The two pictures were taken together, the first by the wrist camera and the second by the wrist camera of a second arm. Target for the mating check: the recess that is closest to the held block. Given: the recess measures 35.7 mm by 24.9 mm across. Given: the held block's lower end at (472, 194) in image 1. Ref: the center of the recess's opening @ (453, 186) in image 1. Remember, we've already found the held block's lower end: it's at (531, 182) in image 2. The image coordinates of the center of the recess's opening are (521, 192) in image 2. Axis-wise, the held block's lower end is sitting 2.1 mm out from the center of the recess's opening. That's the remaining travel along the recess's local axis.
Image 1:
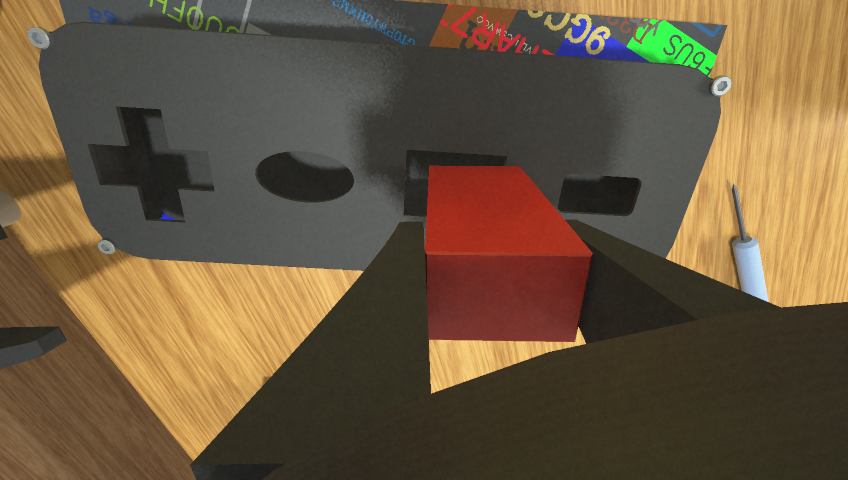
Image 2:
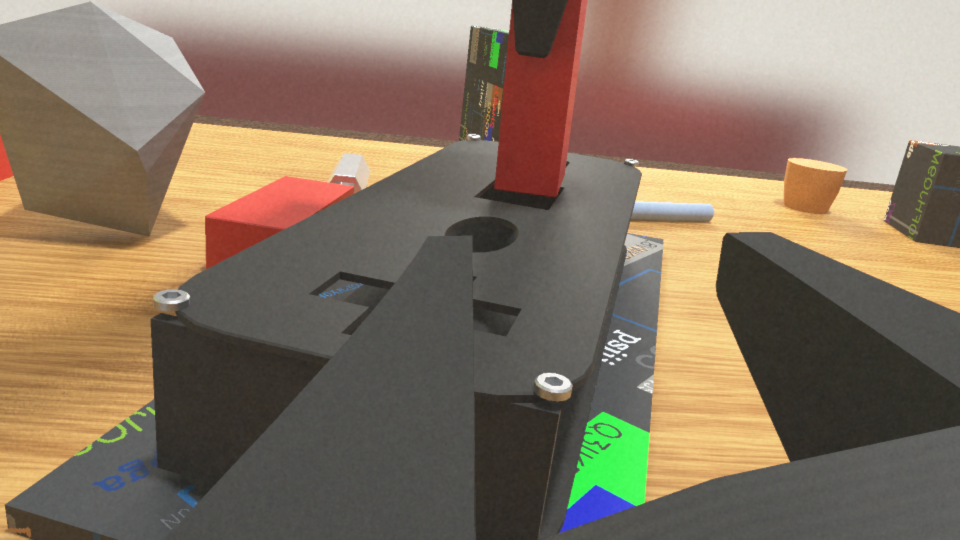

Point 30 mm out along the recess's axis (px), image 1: (460, 217)
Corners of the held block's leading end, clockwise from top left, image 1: (430, 166), (517, 167), (512, 220), (430, 219)
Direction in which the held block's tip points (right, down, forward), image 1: [0.02, -0.41, 0.91]
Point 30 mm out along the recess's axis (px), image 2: (533, 103)
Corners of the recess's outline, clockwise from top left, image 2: (473, 197), (498, 176), (564, 187), (548, 210)
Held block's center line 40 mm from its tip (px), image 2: (544, 65)
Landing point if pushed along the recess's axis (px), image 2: (530, 188)
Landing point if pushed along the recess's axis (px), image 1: (472, 192)

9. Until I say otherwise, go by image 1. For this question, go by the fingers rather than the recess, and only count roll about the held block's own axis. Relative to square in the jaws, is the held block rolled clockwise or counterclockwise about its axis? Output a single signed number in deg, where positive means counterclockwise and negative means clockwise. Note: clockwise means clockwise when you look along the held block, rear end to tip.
-0.5

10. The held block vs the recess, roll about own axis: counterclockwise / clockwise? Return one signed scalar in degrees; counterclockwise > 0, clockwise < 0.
3.7

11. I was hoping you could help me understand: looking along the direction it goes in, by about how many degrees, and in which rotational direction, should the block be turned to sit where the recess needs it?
3.7° clockwise

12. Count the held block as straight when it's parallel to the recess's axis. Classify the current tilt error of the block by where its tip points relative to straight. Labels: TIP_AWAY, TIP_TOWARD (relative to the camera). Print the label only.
TIP_AWAY

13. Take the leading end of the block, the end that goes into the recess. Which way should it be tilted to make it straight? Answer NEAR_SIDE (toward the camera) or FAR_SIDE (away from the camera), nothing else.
NEAR_SIDE

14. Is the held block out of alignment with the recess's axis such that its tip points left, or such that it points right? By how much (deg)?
Right, 1.0 degrees

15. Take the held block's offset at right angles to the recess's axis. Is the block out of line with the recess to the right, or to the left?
right

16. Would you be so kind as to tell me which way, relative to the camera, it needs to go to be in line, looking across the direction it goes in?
Toward the camera

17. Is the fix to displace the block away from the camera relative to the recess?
No
